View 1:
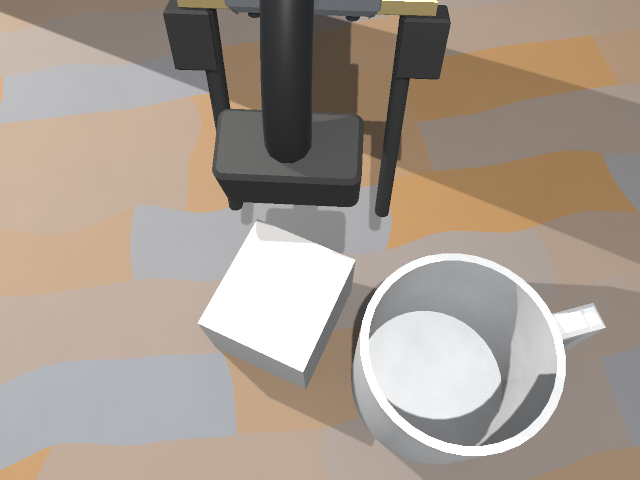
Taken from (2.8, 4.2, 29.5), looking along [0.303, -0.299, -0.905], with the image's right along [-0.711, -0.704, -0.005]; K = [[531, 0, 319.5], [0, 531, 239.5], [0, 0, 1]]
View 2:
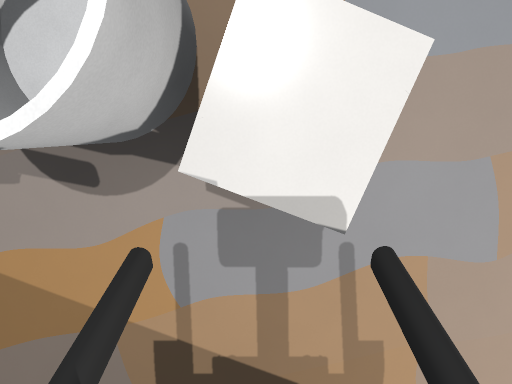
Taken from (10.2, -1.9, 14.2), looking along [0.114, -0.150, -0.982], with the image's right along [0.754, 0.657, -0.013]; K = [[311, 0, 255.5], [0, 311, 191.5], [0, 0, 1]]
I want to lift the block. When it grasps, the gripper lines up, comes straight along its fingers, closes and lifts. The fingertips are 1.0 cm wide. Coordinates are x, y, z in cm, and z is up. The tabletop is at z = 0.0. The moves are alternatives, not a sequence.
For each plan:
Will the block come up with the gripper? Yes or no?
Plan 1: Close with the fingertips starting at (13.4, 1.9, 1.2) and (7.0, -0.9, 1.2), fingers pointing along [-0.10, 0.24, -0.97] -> Yes
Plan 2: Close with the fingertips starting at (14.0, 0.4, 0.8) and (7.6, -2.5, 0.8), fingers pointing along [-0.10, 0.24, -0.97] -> Yes
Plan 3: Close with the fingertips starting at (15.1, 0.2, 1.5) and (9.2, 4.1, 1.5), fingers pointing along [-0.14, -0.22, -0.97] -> No
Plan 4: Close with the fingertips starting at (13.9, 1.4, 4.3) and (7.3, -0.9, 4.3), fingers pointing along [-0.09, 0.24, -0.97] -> Yes
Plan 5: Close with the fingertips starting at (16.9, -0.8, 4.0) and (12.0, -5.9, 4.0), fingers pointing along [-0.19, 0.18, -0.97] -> No
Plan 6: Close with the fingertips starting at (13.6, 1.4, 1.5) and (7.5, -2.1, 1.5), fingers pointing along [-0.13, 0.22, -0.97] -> Yes
